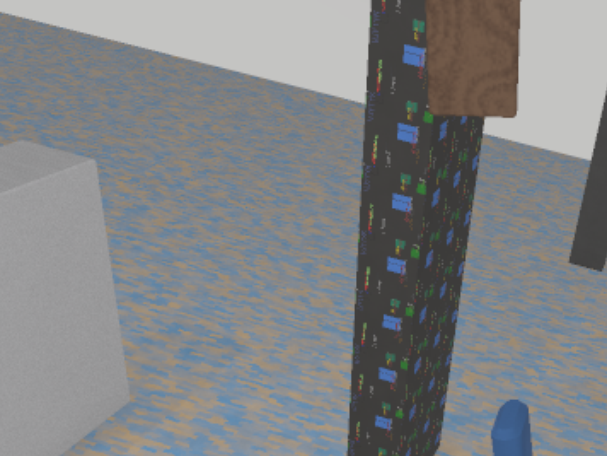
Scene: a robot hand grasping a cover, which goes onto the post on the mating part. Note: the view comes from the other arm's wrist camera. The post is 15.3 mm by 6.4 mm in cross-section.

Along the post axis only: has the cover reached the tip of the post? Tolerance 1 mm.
no

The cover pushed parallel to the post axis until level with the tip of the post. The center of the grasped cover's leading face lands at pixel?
[509, 415]

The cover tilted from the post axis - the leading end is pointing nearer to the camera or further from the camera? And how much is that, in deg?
further, 4°

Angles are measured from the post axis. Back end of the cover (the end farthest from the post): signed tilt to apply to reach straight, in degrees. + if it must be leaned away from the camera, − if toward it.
4°

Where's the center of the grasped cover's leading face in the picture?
[475, 100]

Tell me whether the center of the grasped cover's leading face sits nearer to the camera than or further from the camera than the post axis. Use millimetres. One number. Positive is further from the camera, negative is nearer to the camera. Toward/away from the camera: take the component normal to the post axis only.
-0.4

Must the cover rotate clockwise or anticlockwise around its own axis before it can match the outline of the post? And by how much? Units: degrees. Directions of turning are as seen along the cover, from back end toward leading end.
clockwise, 10°

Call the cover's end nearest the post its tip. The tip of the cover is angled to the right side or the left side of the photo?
It is angled to the left side.

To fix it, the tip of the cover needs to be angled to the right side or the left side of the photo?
It needs to be angled to the right side.

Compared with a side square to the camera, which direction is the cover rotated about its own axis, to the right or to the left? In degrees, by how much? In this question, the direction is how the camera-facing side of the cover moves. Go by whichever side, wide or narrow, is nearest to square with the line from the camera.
left, 2°

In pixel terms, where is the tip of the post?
[509, 413]
